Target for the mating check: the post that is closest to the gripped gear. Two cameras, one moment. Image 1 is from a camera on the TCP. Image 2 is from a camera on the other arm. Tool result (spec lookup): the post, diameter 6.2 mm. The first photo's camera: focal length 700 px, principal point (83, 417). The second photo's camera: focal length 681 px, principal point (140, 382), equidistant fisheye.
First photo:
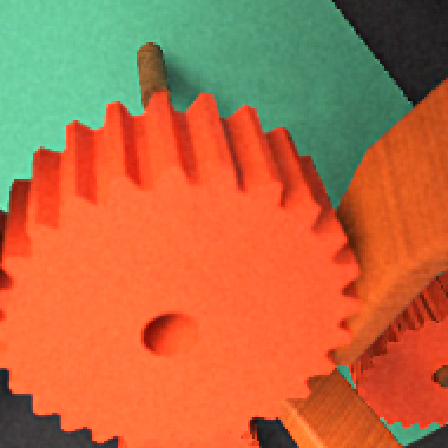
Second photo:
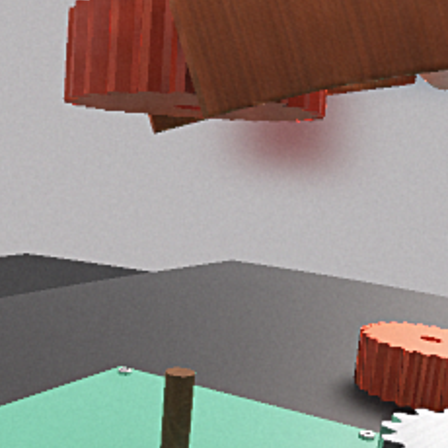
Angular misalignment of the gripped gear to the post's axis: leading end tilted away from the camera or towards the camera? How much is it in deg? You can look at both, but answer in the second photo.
0 deg
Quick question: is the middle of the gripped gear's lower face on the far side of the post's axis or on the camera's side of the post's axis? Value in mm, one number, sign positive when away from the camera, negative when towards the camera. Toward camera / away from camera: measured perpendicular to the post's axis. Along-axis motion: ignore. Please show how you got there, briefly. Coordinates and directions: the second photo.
The second photo: leading end at (194, 107), post at (180, 371)
The first photo: leading end at (160, 255), post at (156, 100)
Let g be the gap along the axis, d the offset away from the second photo's camera, and s the offset to the right in the second photo
s ≈ -0.6 mm
In the second photo it looks 51.9 mm out along the axis: 0.96 g + 0.29 d = 51.9
In the first photo it looks -3.4 mm across the axis (right is positive): -0.91 d + 0.41 s = -3.4
Solving: g = 53.0 mm, d = 3.5 mm
So: 3.5
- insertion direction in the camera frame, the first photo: [-0.01, -0.76, 0.65]
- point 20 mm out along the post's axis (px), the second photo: (187, 274)
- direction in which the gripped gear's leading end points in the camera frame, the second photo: [-0.05, 0.95, 0.31]
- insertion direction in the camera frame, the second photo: [-0.05, 0.95, 0.31]
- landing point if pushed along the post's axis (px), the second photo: (177, 366)
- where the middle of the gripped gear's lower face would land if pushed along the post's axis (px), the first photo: (140, 100)
